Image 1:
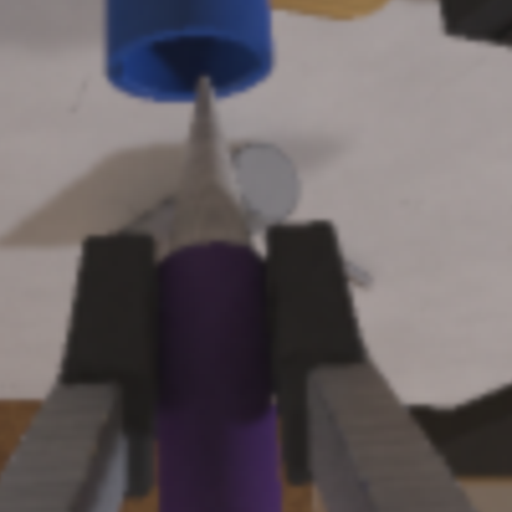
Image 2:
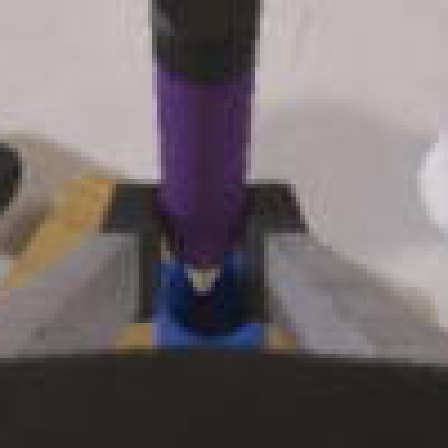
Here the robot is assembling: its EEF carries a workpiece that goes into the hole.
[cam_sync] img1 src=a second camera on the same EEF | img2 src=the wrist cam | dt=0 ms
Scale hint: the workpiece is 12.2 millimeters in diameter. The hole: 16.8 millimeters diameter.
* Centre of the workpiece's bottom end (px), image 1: (204, 79)
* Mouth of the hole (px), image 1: (190, 67)
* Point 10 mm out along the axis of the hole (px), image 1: (193, 143)
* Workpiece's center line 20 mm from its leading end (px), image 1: (209, 229)
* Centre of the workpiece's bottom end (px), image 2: (202, 289)
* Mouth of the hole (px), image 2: (212, 293)
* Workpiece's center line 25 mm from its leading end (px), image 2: (203, 233)
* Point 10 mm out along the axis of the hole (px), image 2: (212, 264)
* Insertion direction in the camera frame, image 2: [-0.01, 0.68, 0.74]
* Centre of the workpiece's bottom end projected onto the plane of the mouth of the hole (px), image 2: (202, 294)
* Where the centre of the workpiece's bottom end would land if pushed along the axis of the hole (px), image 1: (203, 66)

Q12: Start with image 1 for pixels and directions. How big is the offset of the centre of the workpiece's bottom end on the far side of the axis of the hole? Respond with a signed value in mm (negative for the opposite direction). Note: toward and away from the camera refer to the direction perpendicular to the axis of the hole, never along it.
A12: 0

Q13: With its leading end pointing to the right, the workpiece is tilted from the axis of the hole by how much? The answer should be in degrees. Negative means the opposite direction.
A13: 1

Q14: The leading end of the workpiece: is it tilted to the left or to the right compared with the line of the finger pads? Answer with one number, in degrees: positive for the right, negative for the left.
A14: 0

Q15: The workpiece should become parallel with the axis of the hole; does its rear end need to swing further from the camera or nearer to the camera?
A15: Further
